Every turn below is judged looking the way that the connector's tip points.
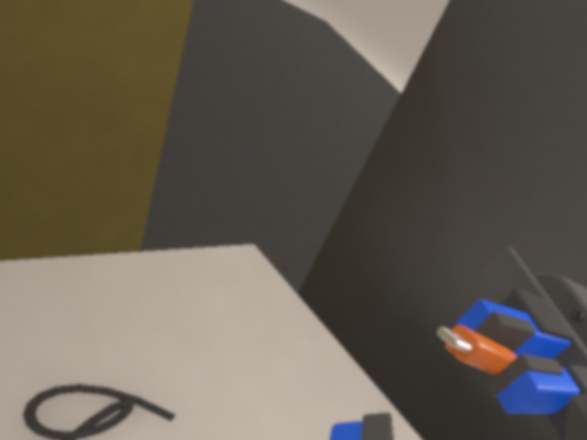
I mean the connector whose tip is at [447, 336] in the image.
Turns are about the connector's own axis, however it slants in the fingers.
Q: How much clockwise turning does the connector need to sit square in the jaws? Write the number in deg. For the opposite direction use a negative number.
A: -19
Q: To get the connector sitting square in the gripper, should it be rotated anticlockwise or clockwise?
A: anticlockwise
